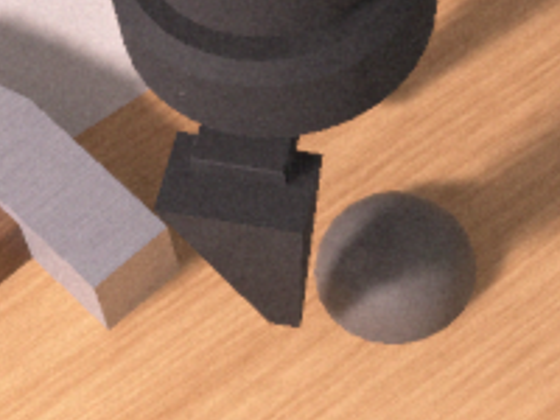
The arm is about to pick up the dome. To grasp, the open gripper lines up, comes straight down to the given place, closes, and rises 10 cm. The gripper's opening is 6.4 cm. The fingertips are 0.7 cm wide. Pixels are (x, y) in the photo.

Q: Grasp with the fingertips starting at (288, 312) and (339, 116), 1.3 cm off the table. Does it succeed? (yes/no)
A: no
